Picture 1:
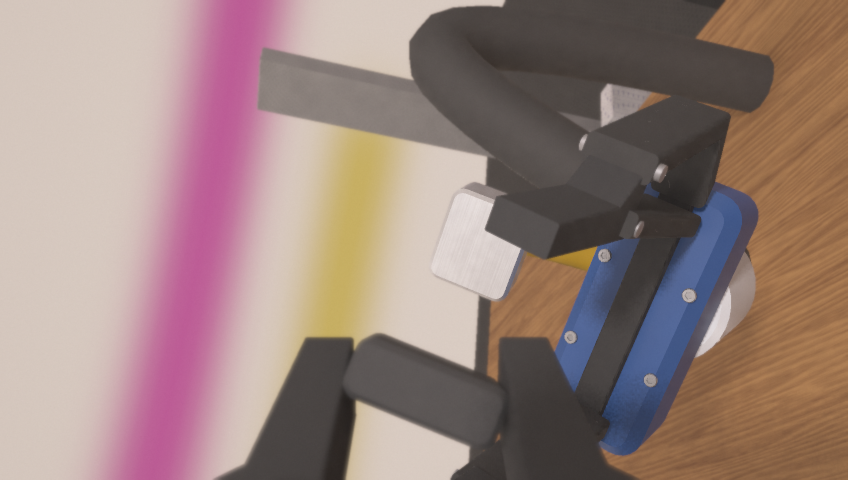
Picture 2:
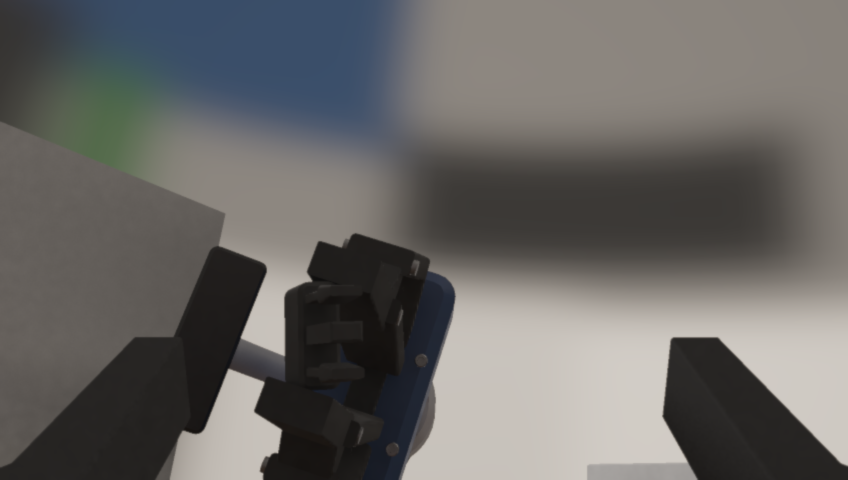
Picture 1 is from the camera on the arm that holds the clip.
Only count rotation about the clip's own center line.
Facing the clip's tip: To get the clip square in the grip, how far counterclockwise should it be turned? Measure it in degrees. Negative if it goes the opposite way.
-21.8
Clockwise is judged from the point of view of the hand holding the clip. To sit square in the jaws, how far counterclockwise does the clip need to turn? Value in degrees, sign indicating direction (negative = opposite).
21.8
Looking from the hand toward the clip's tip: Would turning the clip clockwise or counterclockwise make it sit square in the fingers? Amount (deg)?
Counterclockwise, 21.8°
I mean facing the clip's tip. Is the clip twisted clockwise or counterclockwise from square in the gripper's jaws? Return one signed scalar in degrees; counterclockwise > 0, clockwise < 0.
21.8
